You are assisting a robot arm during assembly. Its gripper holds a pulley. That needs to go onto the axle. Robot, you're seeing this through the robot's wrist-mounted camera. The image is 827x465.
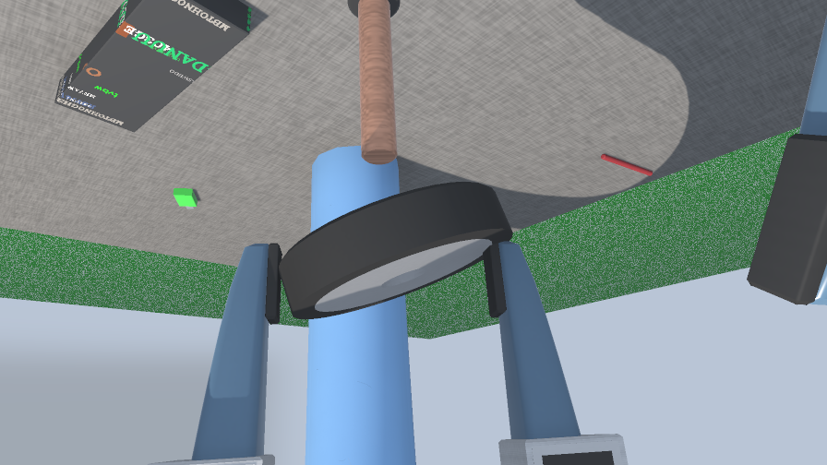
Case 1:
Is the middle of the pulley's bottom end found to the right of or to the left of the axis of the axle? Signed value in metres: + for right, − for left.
0.0014

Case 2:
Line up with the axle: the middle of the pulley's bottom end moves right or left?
left

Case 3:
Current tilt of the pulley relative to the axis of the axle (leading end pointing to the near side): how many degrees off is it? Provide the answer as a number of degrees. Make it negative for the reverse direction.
5

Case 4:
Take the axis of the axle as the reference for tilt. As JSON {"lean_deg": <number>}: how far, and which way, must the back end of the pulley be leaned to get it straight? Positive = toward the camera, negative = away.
{"lean_deg": 5}

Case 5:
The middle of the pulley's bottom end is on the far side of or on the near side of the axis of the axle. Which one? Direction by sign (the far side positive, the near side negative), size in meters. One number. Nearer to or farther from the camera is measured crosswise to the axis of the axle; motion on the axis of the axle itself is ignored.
0.0001

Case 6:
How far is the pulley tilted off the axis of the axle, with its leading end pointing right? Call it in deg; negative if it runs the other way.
-17

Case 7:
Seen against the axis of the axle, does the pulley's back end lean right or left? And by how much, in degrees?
right, 17 degrees

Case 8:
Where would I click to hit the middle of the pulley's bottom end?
[388, 233]

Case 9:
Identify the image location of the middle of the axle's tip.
[379, 157]

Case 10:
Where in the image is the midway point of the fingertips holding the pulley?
[385, 246]

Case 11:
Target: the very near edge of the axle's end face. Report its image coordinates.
[379, 149]

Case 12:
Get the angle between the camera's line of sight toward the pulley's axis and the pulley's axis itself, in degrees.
75 degrees

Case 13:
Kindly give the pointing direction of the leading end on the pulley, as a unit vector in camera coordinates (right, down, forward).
[-0.35, -0.91, 0.24]

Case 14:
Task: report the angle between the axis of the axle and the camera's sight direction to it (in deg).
61 degrees

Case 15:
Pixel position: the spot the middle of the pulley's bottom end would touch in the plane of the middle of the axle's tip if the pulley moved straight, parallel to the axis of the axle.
[385, 157]
